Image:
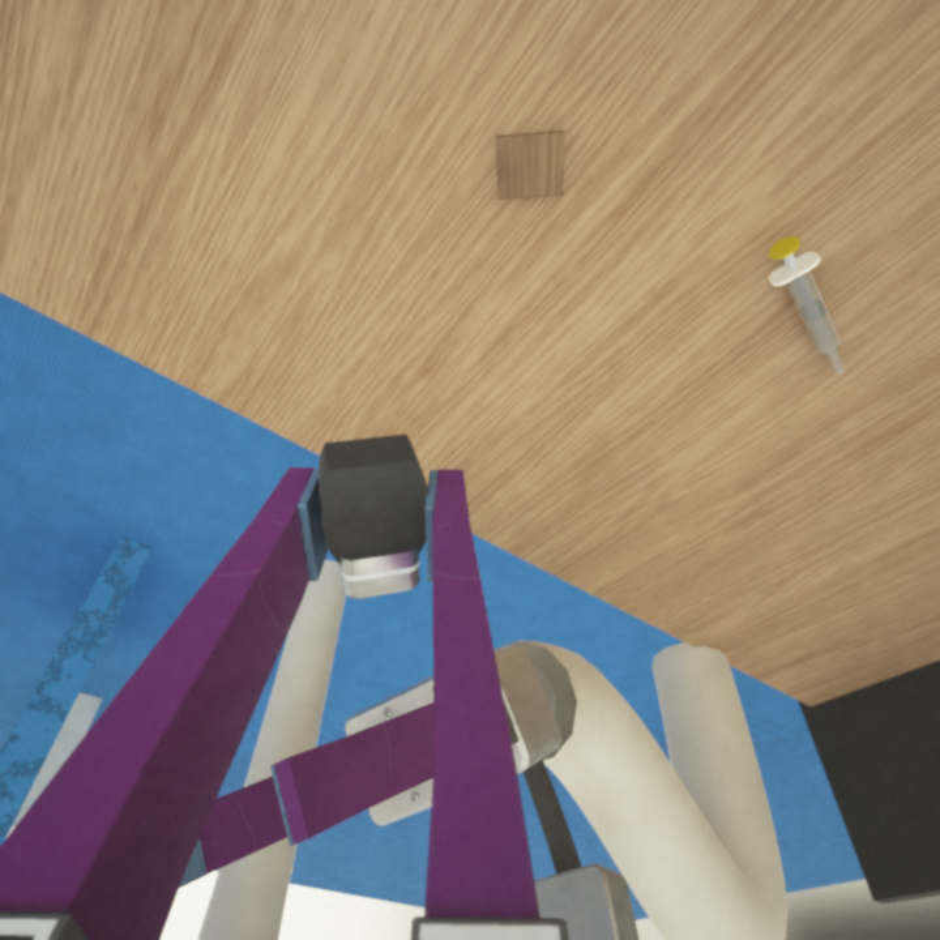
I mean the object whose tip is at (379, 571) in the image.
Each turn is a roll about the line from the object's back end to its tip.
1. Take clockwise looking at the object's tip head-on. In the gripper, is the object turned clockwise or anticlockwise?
clockwise
